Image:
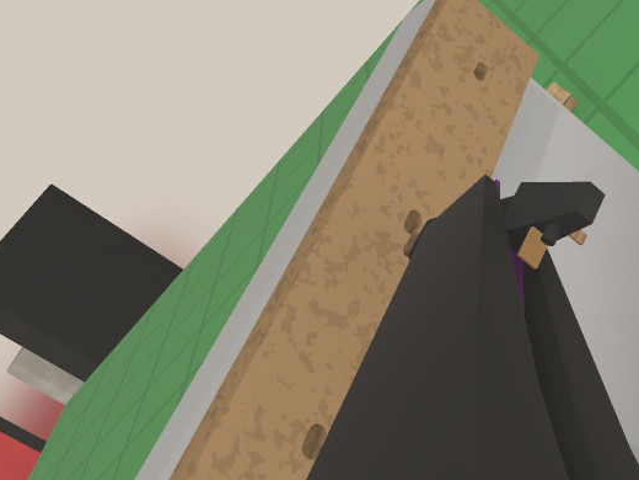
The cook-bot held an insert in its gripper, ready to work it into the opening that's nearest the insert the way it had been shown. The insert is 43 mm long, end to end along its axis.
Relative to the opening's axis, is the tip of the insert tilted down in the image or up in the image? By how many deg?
Up, 6 degrees

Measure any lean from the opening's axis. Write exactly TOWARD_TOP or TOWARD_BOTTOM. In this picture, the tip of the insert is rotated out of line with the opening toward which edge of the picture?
TOWARD_TOP

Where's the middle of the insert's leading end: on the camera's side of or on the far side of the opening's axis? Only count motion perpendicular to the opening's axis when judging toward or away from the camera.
Camera's side

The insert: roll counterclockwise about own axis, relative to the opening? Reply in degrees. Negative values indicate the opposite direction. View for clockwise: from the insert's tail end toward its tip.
-2

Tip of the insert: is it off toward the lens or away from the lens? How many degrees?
Away from the lens, 10°

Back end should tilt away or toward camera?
away
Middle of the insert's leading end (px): (411,245)
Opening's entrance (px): (412,222)
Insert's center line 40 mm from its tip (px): (572,207)
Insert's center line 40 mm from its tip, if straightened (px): (592,154)
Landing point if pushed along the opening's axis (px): (401,250)
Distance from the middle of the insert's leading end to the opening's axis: 6 mm
